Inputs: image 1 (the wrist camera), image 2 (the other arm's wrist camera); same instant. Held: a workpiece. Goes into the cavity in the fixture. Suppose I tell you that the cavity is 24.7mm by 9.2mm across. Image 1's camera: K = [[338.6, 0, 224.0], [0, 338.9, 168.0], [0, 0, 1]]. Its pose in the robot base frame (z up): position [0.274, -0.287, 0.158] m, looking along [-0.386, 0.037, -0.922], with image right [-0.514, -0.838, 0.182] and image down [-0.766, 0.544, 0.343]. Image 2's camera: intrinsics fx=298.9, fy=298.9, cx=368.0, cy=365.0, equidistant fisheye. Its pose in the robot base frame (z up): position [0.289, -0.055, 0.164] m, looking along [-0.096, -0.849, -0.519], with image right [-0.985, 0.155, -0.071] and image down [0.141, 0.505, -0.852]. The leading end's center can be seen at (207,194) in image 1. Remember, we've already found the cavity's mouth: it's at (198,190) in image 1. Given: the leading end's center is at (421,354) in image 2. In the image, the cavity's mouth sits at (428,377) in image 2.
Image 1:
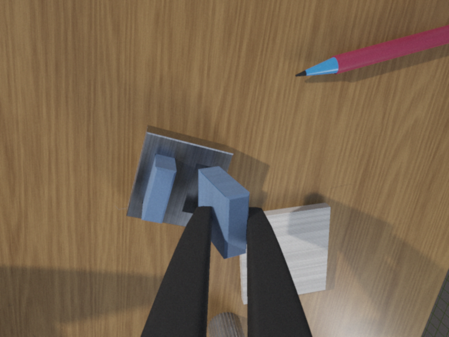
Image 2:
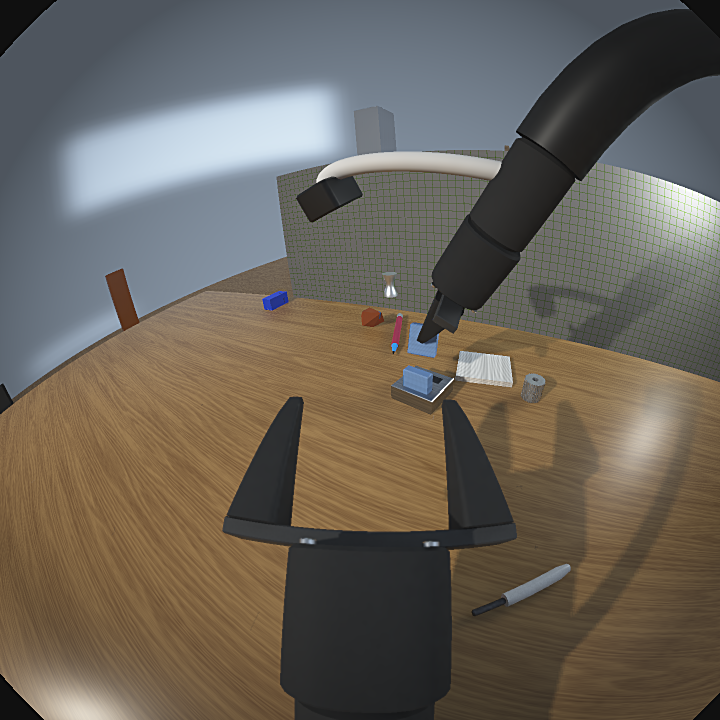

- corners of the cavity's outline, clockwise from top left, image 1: (196,163), (215,167), (200,215), (181,211)
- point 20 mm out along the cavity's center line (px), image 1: (204,209)
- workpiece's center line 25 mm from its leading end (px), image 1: (235,225)
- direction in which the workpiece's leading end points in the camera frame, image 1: [-0.42, -0.35, 0.84]
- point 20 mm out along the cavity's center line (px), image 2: (429,357)
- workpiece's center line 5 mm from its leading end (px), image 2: (422,349)
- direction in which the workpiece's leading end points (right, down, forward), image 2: [-0.06, 0.94, 0.33]
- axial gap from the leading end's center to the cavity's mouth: 21.2 mm
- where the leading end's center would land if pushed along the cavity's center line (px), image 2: (421,375)
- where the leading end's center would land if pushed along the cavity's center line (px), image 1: (201,175)

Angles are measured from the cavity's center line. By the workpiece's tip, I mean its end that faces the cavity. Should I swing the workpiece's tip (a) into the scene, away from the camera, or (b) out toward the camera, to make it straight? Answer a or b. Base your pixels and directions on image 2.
a

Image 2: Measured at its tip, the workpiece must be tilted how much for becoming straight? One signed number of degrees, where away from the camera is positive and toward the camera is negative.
+14°

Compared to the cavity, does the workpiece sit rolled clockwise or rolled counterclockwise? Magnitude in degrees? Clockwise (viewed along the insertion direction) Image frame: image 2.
counterclockwise, 17°

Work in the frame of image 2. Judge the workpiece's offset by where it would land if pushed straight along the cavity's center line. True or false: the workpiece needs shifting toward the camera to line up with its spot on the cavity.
True

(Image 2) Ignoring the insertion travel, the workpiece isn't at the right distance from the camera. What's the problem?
It's too far from the camera.

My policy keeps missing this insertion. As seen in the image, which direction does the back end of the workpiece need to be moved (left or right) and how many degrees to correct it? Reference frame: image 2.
Left, 5 degrees

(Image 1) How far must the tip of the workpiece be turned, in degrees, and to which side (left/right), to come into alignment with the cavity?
13 degrees, right

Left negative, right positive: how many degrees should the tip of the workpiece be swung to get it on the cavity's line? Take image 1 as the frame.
13°
